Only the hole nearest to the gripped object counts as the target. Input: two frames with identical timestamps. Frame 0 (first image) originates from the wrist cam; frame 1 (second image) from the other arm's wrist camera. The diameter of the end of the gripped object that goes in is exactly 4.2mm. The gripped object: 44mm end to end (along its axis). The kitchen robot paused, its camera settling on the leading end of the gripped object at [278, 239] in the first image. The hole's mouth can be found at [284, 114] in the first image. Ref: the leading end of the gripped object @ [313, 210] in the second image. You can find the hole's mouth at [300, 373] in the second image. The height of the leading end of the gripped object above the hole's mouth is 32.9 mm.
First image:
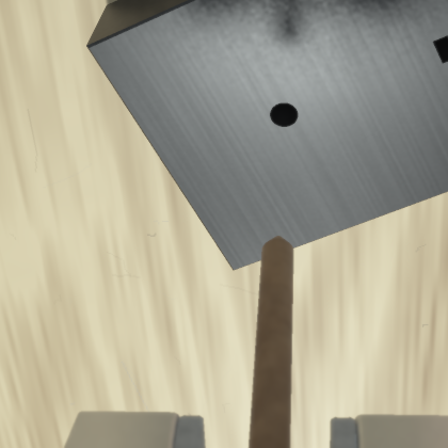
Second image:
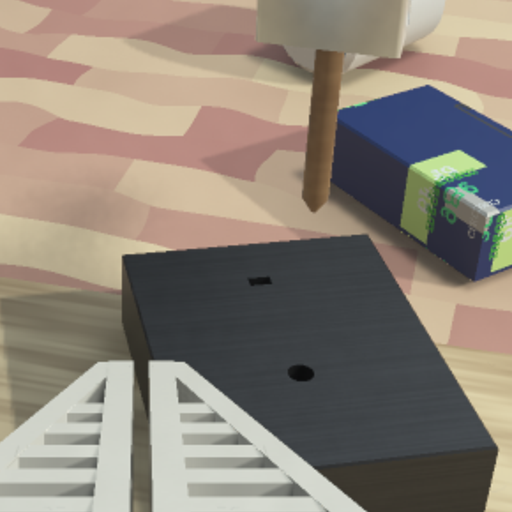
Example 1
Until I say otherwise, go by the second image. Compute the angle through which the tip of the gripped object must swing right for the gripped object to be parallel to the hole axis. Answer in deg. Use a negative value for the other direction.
0.0
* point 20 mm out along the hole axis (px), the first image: [281, 185]
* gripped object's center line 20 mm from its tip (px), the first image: [273, 354]
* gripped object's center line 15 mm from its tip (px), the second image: [322, 126]
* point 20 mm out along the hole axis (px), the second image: [310, 278]
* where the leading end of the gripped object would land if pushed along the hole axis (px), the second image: [297, 372]
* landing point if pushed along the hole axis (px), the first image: [283, 111]
